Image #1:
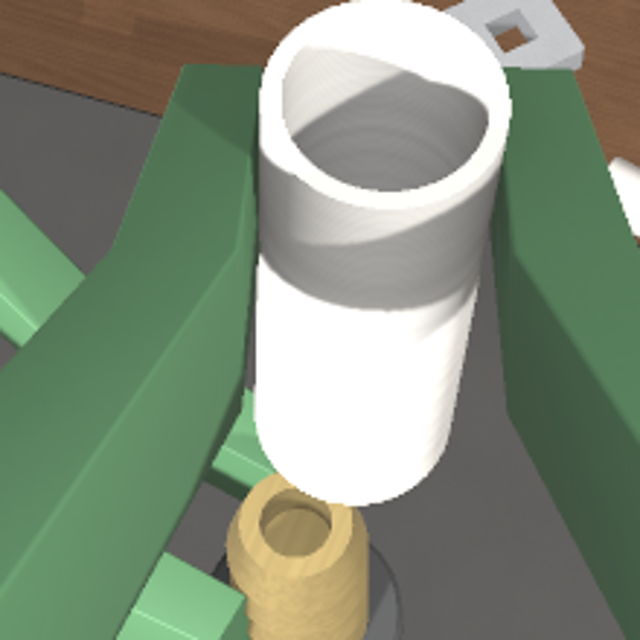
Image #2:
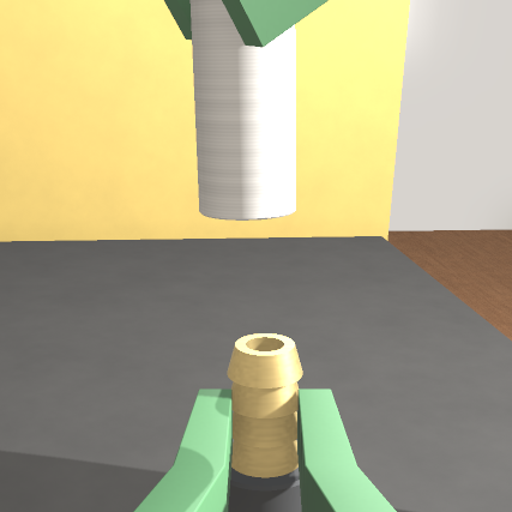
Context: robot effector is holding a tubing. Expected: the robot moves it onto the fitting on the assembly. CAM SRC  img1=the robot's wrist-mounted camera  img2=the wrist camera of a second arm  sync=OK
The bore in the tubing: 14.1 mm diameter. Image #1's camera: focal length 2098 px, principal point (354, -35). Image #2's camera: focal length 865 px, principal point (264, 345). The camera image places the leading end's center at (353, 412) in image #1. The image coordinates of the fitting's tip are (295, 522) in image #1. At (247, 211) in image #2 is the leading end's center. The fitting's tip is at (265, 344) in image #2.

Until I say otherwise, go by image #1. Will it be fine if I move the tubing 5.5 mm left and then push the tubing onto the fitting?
No. Swing the tubing's rear end 3° left, pivoting on its leading end. Then make that move, and slide it straight on.
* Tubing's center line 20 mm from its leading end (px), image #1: (364, 301)
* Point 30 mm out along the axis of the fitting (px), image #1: (286, 378)
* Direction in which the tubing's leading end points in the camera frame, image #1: [-0.05, 0.60, 0.80]
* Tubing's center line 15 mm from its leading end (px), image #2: (245, 121)
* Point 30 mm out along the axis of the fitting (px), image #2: (265, 174)
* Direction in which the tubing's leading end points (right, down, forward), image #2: [0.02, 0.94, 0.33]
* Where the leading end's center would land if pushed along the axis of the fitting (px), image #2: (248, 334)
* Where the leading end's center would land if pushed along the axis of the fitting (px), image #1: (354, 518)
